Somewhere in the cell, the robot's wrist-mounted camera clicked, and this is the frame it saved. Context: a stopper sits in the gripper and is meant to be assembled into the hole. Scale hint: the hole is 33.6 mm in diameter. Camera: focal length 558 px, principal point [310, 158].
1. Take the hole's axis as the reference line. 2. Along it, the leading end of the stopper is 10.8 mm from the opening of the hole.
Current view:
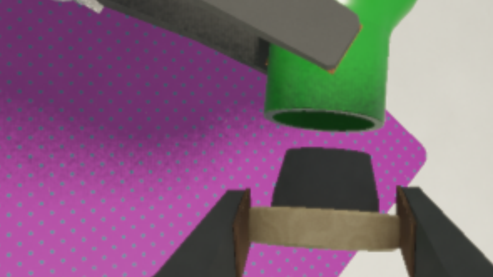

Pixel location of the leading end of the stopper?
[328, 153]
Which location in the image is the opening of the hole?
[323, 121]
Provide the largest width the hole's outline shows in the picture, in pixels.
103
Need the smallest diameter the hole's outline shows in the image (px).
19
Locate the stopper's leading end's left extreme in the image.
[286, 150]
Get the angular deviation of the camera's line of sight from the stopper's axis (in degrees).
83
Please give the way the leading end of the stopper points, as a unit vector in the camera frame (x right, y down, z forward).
[0.06, -0.99, 0.11]
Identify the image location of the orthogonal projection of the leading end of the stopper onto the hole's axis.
[321, 154]
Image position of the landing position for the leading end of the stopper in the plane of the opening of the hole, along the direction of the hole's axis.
[330, 119]
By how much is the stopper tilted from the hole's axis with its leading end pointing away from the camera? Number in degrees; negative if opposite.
0
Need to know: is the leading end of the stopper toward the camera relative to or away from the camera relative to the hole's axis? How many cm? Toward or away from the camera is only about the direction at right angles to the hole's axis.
Hard to tell from this view: somewhere between 1.30 cm toward and 0.10 cm toward. A closer look or another angle would help.
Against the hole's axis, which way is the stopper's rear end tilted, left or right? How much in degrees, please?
1° right
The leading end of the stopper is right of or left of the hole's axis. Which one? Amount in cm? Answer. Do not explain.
0.22 cm right
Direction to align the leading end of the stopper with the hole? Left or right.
left
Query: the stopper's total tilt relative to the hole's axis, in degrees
1
